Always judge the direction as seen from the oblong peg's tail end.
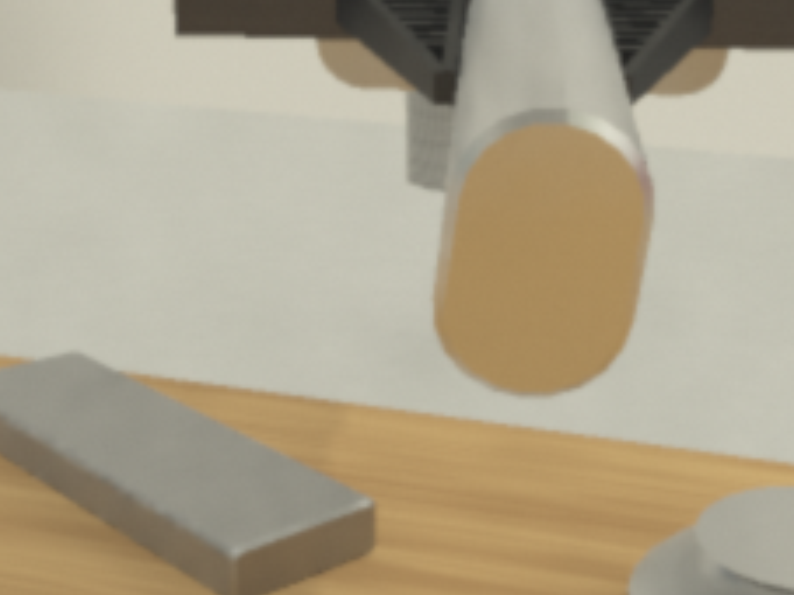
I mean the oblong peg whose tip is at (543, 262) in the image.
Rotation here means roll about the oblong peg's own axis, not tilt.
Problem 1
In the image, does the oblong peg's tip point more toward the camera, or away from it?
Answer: toward
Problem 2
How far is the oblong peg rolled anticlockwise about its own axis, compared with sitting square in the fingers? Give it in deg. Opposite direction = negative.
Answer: 7.6
